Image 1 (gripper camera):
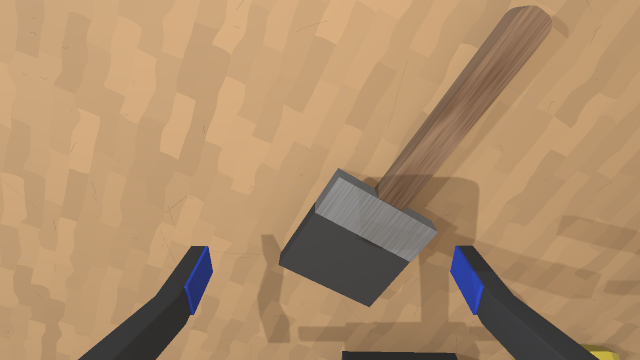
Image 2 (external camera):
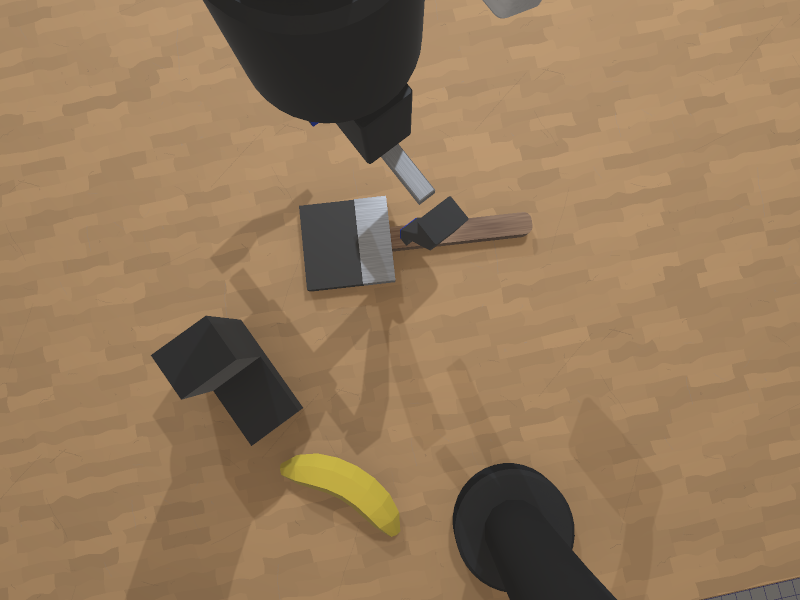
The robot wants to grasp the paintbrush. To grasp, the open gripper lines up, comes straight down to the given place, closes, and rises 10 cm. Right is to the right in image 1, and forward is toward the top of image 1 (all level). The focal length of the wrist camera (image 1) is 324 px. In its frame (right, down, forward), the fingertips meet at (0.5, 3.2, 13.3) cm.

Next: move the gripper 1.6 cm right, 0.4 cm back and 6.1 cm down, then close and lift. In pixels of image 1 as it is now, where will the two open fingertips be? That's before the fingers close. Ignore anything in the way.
(270, 198) and (439, 198)

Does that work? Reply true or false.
true
